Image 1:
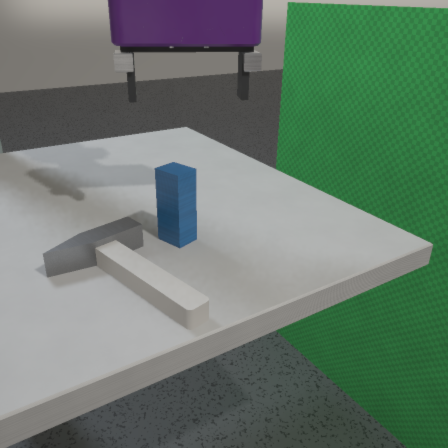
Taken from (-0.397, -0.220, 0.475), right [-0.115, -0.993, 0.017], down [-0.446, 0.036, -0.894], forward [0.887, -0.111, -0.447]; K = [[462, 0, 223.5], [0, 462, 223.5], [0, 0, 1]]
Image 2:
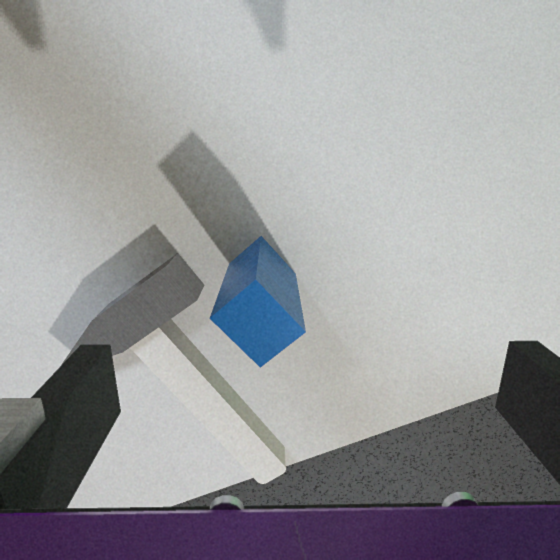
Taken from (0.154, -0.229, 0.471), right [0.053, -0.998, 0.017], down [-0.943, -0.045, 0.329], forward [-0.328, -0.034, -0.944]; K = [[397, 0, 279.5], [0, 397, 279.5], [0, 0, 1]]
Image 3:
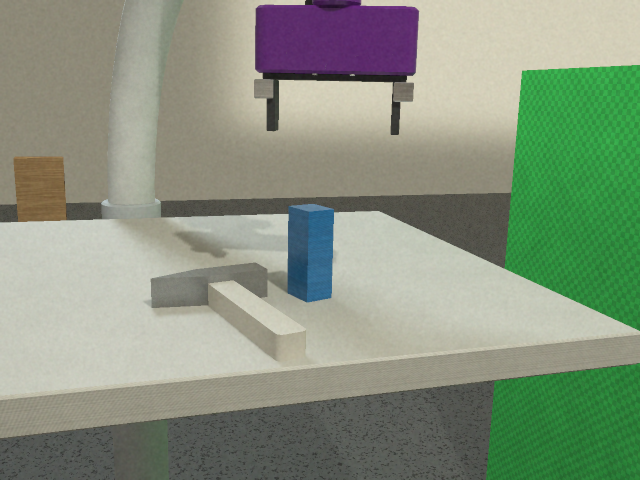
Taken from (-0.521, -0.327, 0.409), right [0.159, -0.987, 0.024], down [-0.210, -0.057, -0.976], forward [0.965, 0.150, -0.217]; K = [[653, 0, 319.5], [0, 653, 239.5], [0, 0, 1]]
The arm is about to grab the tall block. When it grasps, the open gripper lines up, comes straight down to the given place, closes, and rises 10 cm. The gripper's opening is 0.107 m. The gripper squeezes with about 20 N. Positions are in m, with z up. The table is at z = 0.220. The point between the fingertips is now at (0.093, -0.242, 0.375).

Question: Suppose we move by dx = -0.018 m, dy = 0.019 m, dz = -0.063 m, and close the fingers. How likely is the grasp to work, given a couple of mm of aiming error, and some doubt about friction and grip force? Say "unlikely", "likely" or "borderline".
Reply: unlikely
